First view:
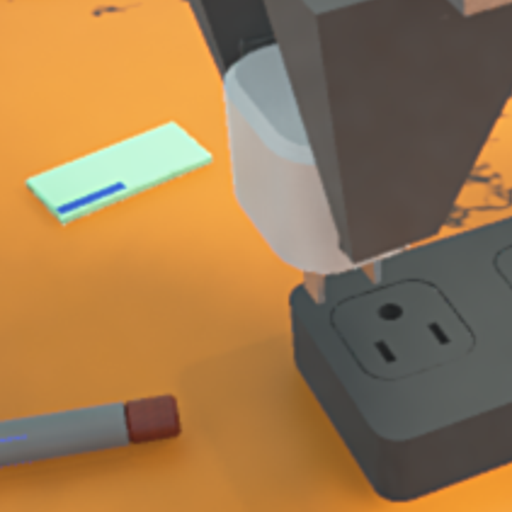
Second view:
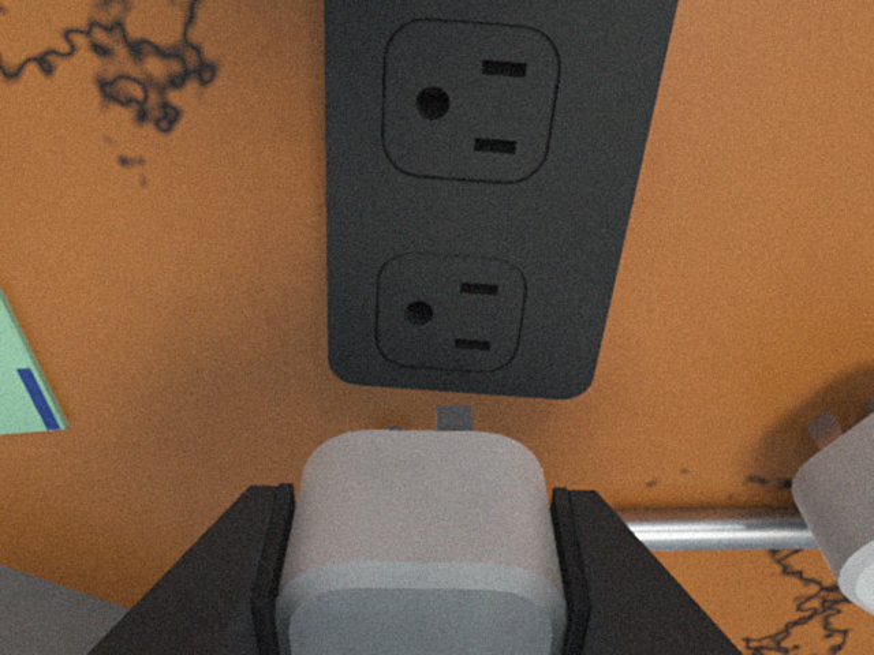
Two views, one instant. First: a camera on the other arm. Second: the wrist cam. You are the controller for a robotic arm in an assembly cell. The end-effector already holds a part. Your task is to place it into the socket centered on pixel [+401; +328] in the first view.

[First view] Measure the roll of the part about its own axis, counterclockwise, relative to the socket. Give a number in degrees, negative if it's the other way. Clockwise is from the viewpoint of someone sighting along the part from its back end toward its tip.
3
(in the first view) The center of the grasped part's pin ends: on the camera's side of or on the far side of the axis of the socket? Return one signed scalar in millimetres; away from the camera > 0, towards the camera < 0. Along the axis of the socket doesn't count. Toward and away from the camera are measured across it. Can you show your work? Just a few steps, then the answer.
The first view: tip at x=331, y=270, socket at x=401, y=328
The second view: tip at x=424, y=434, socket at x=449, y=315
Let g be the gap along the axis, d the offset away from the first view's camera, and s the offset to the right in the first view
s ≈ -14.2 mm
In the first view it looks 12.1 mm out along the axis: 0.74 g + 0.67 d + 0.02 s = 12.1
In the second view it looks -4.0 mm across the axis (right is positive): -0.89 d + 0.45 s = -4.0
Solving: g = 19.2 mm, d = -2.7 mm
=> -2.7
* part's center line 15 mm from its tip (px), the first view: x=328, y=213
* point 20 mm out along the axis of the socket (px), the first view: x=400, y=256
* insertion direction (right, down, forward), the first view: [-0.02, 0.73, 0.69]
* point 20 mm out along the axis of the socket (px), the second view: x=447, y=376
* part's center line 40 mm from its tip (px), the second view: x=421, y=623
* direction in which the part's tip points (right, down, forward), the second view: [0.00, -0.54, 0.84]
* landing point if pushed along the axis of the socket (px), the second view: x=428, y=373
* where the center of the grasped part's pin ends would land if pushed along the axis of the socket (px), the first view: x=335, y=338
